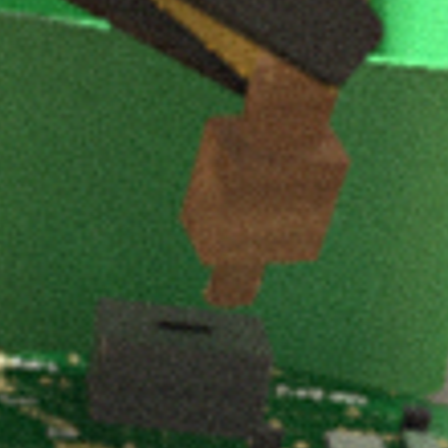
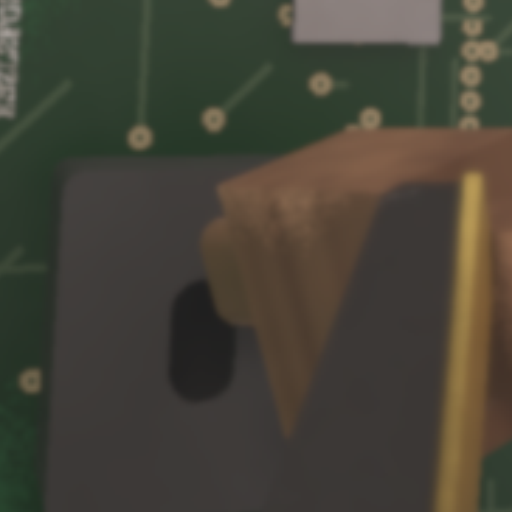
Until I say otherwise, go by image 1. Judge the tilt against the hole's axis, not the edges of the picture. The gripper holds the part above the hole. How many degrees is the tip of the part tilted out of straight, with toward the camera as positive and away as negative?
-22°
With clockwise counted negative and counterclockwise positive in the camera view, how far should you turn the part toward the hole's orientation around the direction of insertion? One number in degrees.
-19°
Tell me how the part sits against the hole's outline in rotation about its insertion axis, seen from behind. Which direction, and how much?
Counterclockwise, 19 degrees
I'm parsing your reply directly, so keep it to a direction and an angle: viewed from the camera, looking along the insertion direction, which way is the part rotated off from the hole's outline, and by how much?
counterclockwise 19°
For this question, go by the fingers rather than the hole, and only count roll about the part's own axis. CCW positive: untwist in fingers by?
-20°
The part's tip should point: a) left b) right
b
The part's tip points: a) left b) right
a
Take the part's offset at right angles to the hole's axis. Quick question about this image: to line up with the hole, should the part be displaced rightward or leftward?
It should be displaced leftward.
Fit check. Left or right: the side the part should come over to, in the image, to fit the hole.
Left
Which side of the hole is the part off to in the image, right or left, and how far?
Right, 5 mm
